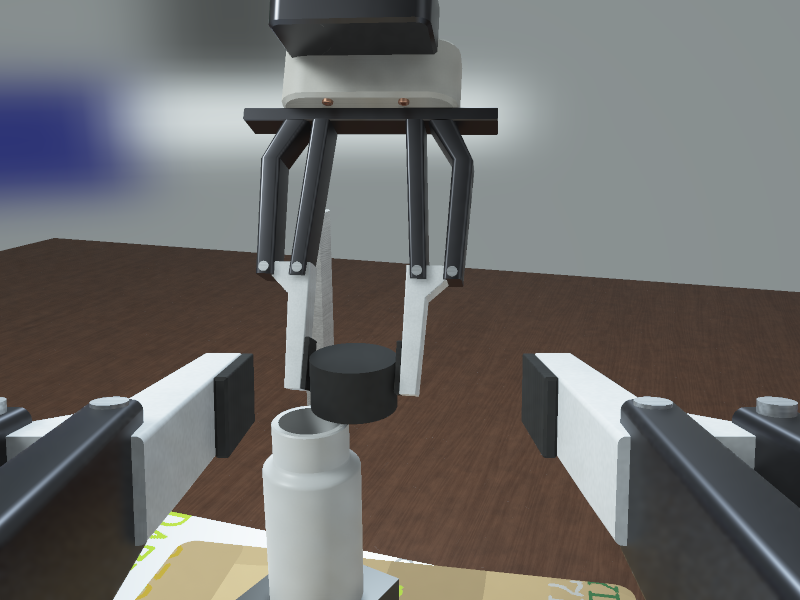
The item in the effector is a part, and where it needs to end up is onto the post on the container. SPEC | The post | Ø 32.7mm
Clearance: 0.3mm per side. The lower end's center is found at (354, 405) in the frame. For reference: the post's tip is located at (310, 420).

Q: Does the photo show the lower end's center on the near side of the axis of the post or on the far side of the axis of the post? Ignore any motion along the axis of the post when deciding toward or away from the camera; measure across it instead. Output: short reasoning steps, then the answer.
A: Lower end at (354, 405), post at (310, 420)
Gap along the axis ≈ 1.4 mm
Pushed straight on, it lands at (354, 408)
Its miss has a component of 9.6 px to the far side
Scale that way ≈ 0.96 px/mm
Offset = 9.6 / 0.96 = 10.0 mm
=> Far side
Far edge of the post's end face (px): (310, 405)
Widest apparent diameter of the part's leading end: 86 px
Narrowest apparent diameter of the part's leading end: 35 px
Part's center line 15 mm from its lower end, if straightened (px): (353, 373)
